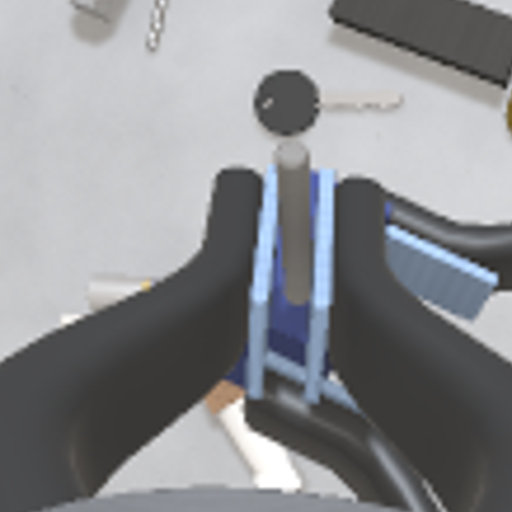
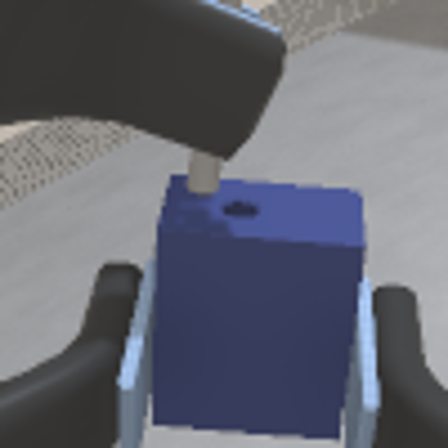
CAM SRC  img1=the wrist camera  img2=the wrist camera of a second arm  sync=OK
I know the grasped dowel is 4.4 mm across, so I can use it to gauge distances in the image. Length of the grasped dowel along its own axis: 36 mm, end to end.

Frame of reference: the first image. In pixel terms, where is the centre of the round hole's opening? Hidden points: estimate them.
[301, 270]

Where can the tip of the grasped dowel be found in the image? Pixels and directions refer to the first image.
[299, 293]

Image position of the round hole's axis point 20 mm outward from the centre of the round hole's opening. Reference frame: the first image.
[307, 208]

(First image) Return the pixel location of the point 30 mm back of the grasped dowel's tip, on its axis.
[293, 179]

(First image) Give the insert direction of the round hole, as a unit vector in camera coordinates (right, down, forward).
[-0.06, 0.64, 0.77]

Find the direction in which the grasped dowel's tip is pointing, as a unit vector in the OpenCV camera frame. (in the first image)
[0.01, 0.71, 0.71]

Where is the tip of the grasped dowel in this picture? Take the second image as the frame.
[202, 190]

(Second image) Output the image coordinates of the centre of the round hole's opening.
[240, 207]

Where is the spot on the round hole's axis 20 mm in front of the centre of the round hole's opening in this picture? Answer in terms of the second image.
[250, 76]

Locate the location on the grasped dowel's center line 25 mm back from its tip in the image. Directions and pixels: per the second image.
[223, 14]

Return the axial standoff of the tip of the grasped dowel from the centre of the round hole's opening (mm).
3 mm

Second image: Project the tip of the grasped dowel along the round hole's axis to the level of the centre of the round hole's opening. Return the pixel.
[200, 211]

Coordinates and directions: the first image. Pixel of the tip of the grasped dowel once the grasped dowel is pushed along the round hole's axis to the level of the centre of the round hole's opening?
[298, 303]

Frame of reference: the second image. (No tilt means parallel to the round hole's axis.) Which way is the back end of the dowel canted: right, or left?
It's canted right.

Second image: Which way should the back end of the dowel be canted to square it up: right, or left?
It should be canted left.

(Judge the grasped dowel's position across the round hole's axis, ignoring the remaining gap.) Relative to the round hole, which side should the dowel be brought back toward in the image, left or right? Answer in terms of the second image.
Right

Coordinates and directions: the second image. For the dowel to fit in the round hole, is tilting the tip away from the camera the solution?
Yes

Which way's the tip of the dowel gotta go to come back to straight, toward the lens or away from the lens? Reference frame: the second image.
Away

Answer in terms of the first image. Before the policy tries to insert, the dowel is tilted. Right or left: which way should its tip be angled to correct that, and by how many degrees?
Left, 4 degrees
